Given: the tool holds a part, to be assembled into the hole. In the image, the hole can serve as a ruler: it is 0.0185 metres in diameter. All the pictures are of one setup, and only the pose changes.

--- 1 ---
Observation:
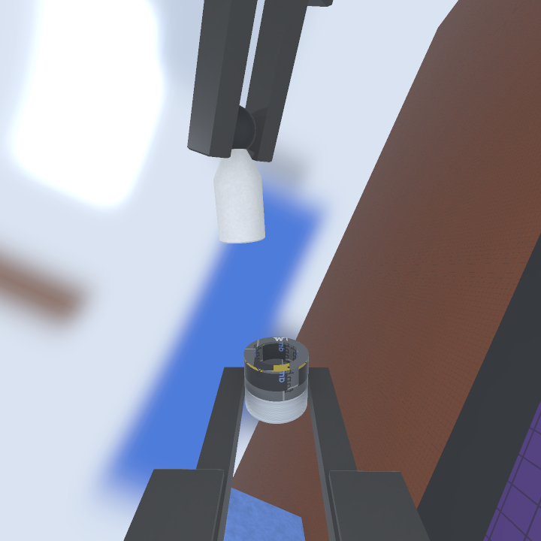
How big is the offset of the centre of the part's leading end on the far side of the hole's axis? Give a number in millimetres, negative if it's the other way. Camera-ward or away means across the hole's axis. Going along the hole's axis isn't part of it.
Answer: -1.9
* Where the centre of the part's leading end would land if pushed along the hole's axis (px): [246, 355]
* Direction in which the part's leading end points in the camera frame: [0.06, 0.96, 0.26]
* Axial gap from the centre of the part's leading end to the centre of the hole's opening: 47.9 mm

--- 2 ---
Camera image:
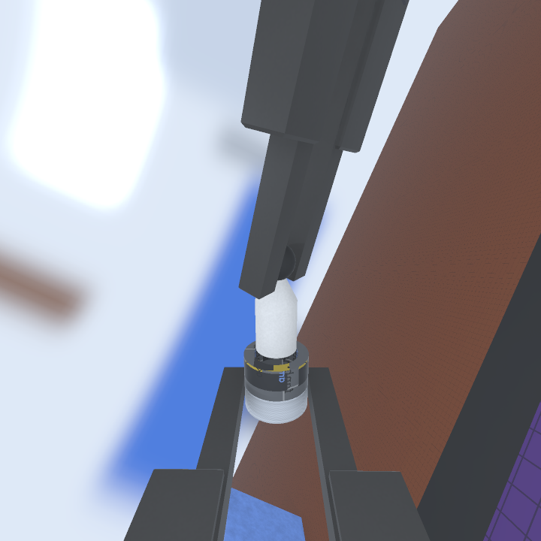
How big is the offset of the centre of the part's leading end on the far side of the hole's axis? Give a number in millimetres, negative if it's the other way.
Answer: 0.0
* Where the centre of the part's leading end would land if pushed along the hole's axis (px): [276, 352]
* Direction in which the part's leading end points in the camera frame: [0.01, 0.96, 0.27]
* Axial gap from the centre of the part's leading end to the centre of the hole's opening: 2.0 mm

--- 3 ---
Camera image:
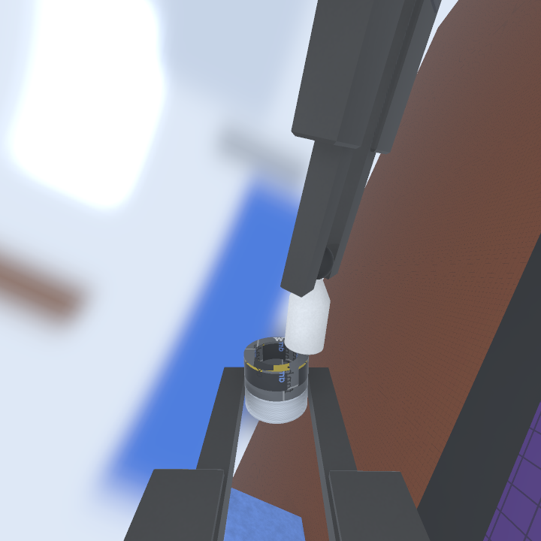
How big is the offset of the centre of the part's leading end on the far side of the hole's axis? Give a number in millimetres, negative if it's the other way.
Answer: +5.1
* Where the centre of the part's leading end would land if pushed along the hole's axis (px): [303, 347]
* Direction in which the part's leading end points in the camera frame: [-0.09, 0.96, 0.26]
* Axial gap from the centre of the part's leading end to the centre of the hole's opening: 0.9 mm

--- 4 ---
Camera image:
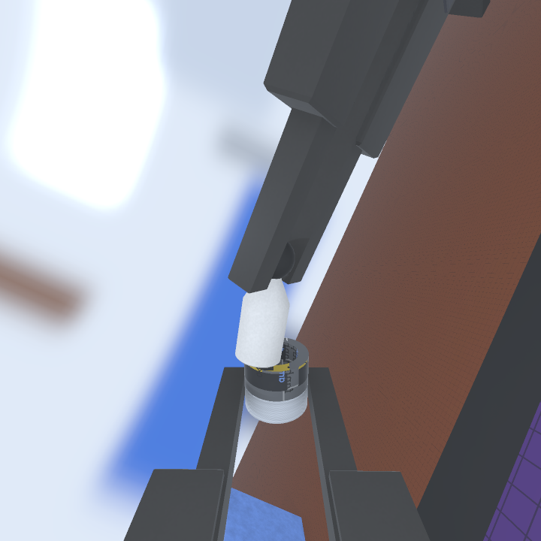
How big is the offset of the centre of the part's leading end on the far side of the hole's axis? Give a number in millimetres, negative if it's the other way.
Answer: -13.7
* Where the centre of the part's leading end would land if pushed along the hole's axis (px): [258, 372]
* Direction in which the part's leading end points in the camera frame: [-0.15, 0.97, 0.19]
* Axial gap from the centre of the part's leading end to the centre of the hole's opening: 6.5 mm

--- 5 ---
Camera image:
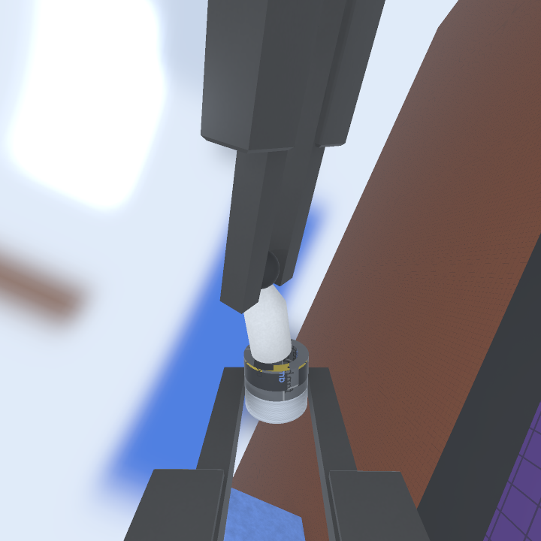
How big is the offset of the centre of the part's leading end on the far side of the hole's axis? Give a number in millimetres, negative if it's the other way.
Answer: -0.9
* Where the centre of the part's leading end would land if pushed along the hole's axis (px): [271, 353]
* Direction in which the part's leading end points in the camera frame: [0.12, 0.90, 0.42]
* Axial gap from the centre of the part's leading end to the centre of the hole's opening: 1.7 mm

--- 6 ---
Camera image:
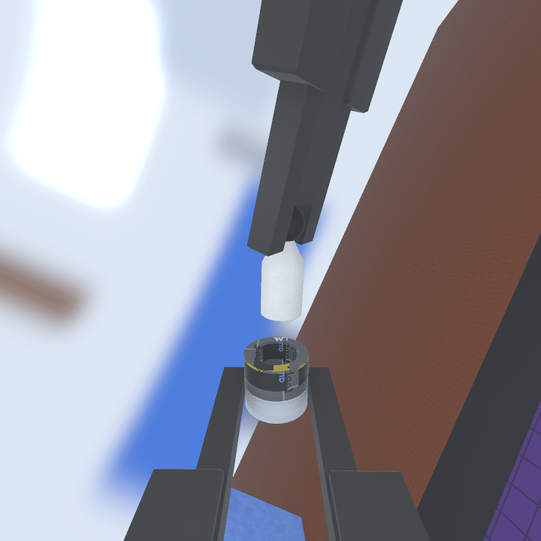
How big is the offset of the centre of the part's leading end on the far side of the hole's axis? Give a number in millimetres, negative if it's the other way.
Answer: +3.0
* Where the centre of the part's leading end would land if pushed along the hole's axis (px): [280, 348]
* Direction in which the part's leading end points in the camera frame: [-0.03, 0.96, 0.27]
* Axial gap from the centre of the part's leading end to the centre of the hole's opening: 16.3 mm

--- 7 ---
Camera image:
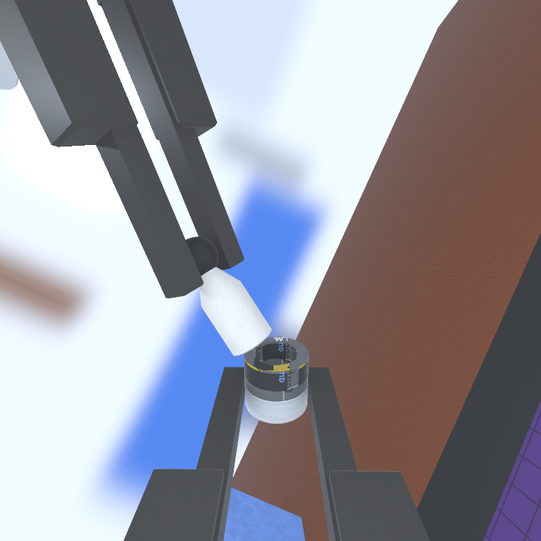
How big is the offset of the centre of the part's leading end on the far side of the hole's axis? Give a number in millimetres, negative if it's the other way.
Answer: -12.1
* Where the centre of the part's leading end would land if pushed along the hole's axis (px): [253, 369]
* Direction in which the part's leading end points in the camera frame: [0.54, 0.84, 0.05]
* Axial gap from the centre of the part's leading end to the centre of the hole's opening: 11.4 mm

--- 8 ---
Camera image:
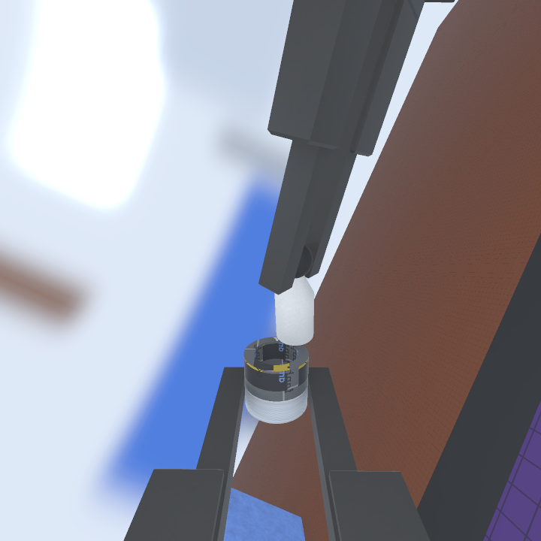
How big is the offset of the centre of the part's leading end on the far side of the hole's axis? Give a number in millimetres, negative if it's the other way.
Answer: +13.2
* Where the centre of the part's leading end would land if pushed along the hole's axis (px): [294, 337]
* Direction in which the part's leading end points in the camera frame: [0.05, 0.90, 0.44]
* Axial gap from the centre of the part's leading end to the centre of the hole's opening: 1.6 mm
